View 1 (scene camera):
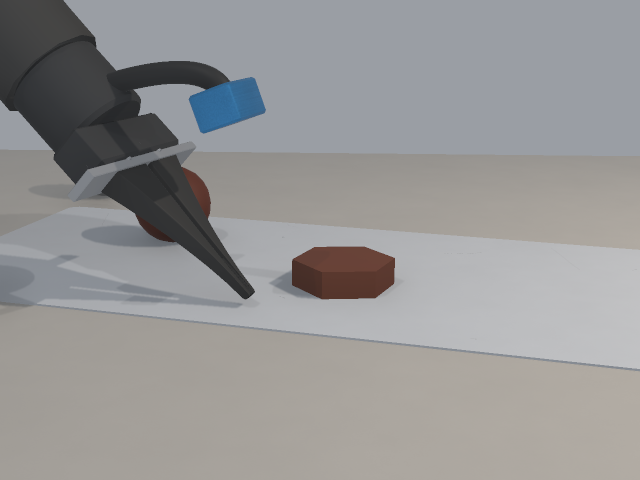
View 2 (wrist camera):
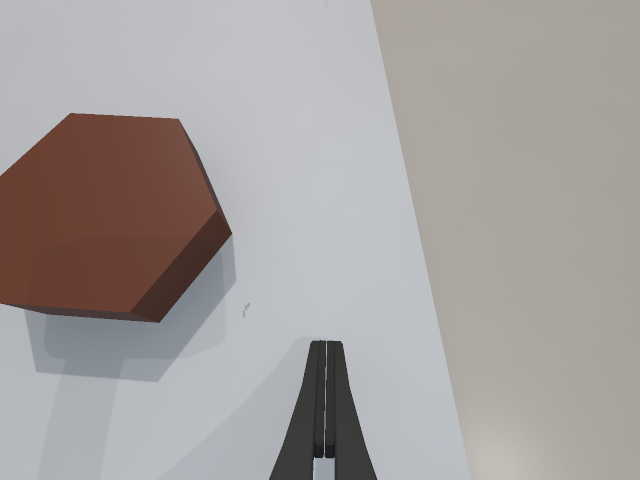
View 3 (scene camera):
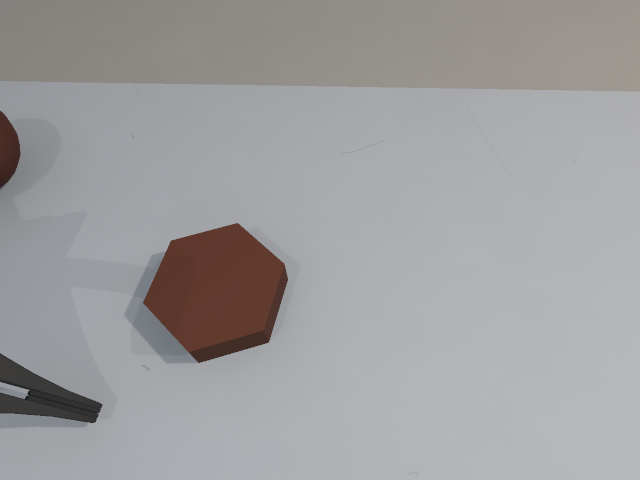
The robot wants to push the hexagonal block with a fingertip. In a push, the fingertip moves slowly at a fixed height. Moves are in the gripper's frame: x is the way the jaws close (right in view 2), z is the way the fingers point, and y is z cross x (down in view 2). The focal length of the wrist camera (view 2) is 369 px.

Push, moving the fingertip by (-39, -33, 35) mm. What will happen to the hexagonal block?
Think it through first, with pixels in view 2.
The push goes from (326, 346) to (208, 188).
In view 2, it goes mostly up.
The center of mass is at (113, 215). Projected to the push's height, it's at (117, 218).
The push's line passes right of the center of mass.
Pushing up, right of the center of mass, turns it counterclockwise.
Answer: It slides, and turns counterclockwise by about 20° (seen from above).

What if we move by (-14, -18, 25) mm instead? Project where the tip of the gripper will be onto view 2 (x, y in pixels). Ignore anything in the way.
(283, 245)

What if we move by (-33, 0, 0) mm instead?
(207, 343)

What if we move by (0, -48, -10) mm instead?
(329, 191)
